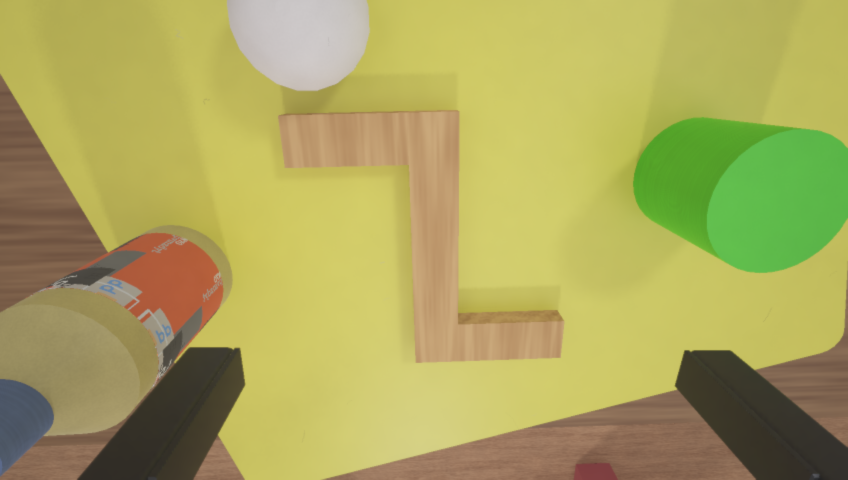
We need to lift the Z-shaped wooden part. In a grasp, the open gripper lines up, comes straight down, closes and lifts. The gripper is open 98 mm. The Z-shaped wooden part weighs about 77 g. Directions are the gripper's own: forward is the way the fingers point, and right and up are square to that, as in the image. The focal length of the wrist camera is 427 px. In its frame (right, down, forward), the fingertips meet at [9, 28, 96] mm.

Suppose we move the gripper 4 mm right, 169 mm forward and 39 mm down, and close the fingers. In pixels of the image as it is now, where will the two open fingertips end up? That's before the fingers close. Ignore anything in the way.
[358, 250] and [513, 252]

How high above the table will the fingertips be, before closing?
7 mm

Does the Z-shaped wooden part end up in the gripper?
Yes.

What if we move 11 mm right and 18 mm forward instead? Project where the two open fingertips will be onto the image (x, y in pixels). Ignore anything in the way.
[311, 324] and [679, 327]
